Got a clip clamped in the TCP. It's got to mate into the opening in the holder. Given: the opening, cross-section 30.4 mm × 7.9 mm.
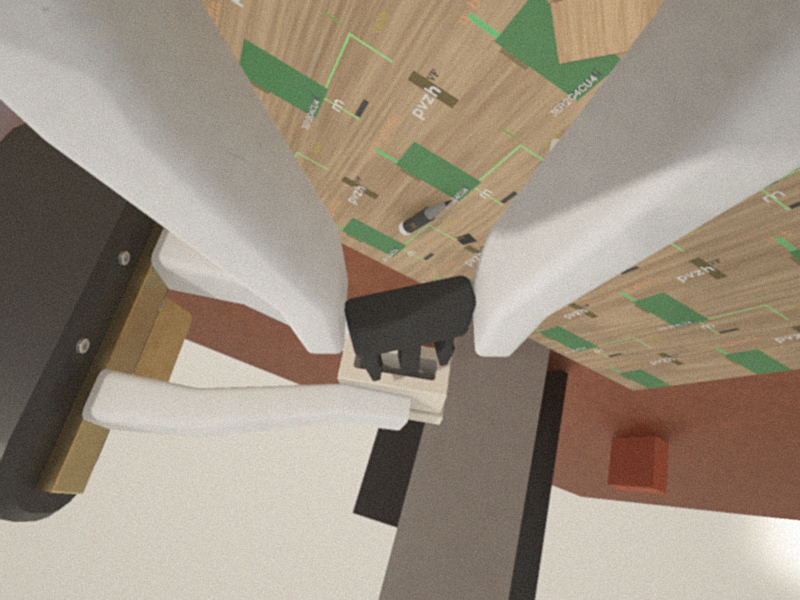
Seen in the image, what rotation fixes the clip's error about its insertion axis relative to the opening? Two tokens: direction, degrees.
clockwise 23
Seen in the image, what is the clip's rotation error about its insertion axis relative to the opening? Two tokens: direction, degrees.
anticlockwise 23
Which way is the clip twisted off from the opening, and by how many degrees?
Counterclockwise, 23°
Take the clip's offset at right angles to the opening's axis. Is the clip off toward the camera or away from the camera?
toward the camera
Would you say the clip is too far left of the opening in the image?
No
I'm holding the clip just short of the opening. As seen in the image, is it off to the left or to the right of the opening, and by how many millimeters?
To the right, 4.5 mm
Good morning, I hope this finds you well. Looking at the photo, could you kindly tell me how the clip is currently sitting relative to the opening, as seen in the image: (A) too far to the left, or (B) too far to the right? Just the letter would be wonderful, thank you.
B
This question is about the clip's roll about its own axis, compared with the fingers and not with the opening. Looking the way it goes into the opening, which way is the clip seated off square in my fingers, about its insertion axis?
Counterclockwise
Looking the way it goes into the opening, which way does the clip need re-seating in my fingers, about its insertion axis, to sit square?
Clockwise
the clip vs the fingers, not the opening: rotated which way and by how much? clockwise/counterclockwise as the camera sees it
counterclockwise, 14°
